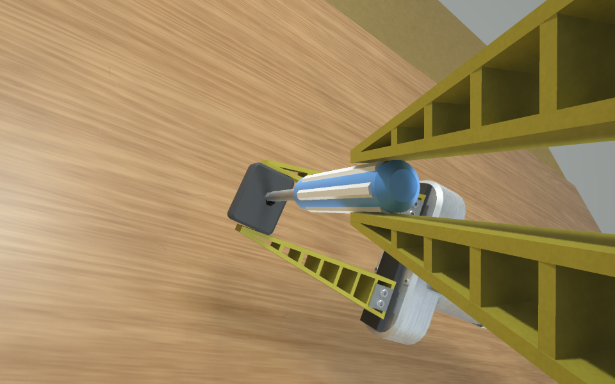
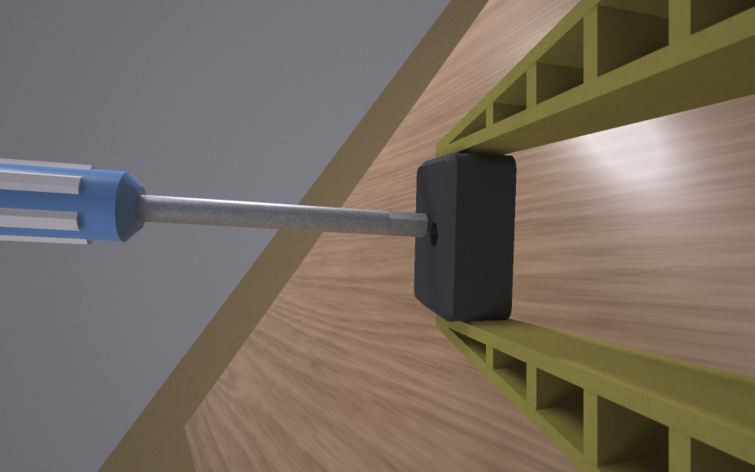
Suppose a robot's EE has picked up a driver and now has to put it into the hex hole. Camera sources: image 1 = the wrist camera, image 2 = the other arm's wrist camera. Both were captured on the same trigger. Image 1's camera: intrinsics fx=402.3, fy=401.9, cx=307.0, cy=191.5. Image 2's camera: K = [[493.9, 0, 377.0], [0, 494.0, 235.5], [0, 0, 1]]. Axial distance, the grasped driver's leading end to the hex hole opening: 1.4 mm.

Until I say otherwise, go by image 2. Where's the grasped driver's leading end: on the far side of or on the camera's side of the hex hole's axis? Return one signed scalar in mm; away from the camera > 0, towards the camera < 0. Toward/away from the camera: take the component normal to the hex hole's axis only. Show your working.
Image 2: tip at (426,225), hex hole at (434,234)
Image 1: tip at (269,196), hex hole at (270,201)
Let g be the gap along the axis, d the offset away from image 2's camera, and s the offset downward in image 2
s ≈ -2.2 mm
In image 2 it looks 2.0 mm out along the axis: 0.95 g + 0.3 d = 2.0
In image 1 it looks -1.0 mm out along the axis: 0.25 g - 0.93 d - 0.25 s = -1.0
Solving: g = 1.5 mm, d = 2.1 mm
Answer: 2.1
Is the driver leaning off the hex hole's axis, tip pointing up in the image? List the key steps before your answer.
Tip at (426,225)
50 mm back along its center line: (215,212)
If it were straight, that would be at (214,222)
The difference has a component of 10.3 px up in the image
At about 4.39 px/mm, that's 10.3 / 4.39 = 2.3 mm
Its tail end leans asin(2.3 / 50) = 3° that way, so its tip points down in the image
Answer: No
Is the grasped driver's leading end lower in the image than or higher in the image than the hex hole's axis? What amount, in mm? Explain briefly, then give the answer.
Tip at (426,225), hex hole at (434,234)
Gap along the axis ≈ 1.4 mm
Pushed straight in, it lands at (431,225)
Its miss has a component of 9.0 px up in the image
Scale that way ≈ 4.07 px/mm
Offset = 9.0 / 4.07 = 2.2 mm
Answer: Higher, 2.2 mm
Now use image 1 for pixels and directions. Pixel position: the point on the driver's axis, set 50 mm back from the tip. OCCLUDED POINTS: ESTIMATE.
(296,194)
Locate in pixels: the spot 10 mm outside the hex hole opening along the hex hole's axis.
(274,201)
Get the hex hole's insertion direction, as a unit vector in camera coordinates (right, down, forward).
[-0.34, -0.01, 0.94]
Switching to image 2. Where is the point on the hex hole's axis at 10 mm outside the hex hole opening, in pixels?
(394,234)
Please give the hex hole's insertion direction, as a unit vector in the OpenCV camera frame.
[0.98, 0.01, 0.19]
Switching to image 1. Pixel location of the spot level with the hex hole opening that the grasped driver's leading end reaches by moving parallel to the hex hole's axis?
(268,196)
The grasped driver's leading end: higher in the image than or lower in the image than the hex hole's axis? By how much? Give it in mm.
Higher, 2.8 mm
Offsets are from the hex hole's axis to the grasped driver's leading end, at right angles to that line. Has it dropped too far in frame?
No
